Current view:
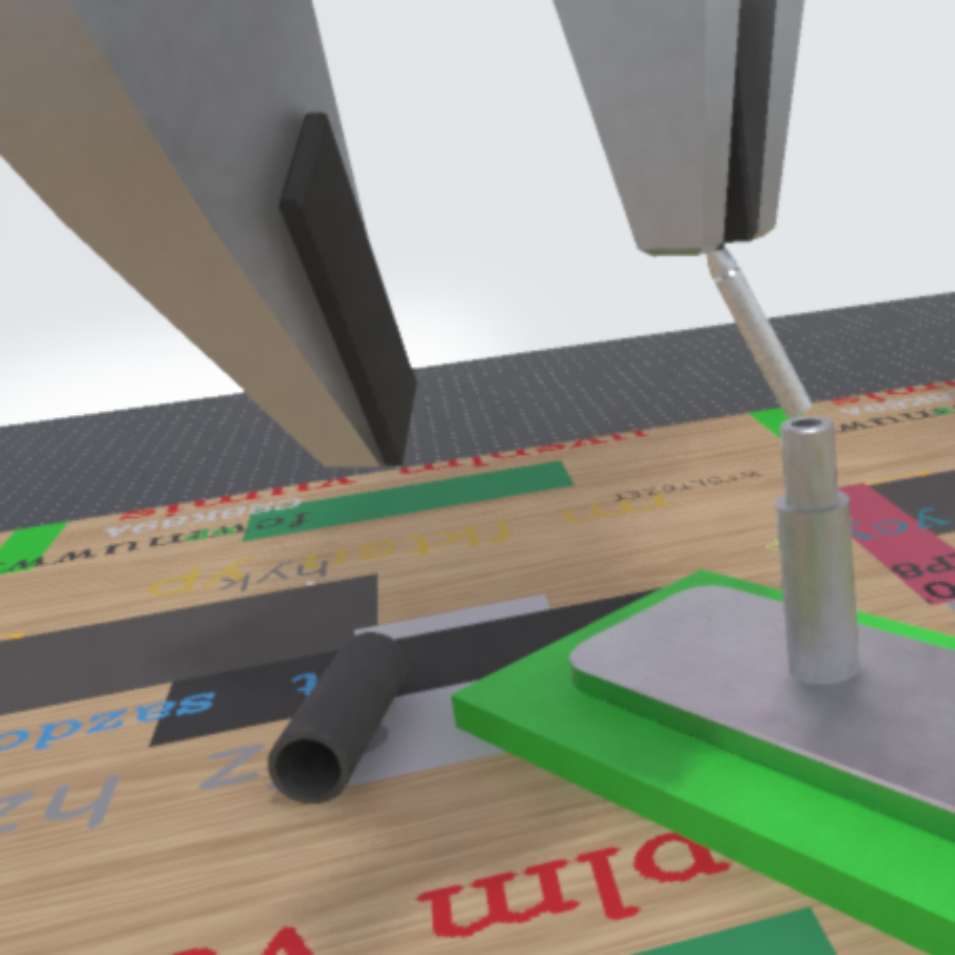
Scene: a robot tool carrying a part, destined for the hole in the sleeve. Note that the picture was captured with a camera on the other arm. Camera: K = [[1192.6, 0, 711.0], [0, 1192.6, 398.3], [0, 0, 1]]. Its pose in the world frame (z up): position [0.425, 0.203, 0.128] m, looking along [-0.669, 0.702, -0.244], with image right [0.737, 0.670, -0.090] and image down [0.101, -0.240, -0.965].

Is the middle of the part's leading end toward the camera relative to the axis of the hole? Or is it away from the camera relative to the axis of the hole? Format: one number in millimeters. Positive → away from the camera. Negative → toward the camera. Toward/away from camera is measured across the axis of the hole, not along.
-33
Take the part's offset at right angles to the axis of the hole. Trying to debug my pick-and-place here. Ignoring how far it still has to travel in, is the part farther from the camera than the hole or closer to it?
Closer
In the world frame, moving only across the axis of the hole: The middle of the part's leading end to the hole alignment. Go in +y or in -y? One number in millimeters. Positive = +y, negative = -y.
27
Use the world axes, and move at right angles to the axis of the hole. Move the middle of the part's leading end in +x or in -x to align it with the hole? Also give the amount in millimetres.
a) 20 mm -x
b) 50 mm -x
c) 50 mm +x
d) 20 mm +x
a
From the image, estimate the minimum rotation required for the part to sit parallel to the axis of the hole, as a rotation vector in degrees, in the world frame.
[-20, 12, 0]
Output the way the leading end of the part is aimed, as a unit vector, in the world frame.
[0.21, 0.34, -0.92]
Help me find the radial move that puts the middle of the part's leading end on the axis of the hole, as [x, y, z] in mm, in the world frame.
[-20.3, 26.6, 0.0]
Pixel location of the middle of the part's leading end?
(799, 411)
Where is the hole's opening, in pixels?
(806, 423)
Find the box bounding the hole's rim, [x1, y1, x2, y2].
[791, 418, 822, 427]
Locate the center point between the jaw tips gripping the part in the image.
(709, 246)
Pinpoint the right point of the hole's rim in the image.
(822, 422)
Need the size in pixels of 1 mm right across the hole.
5.2
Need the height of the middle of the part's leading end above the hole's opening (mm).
11 mm
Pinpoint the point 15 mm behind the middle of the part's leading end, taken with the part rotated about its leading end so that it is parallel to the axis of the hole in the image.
(793, 321)
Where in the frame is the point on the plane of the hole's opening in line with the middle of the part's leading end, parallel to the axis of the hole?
(804, 478)
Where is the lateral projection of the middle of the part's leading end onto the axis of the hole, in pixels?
(802, 365)
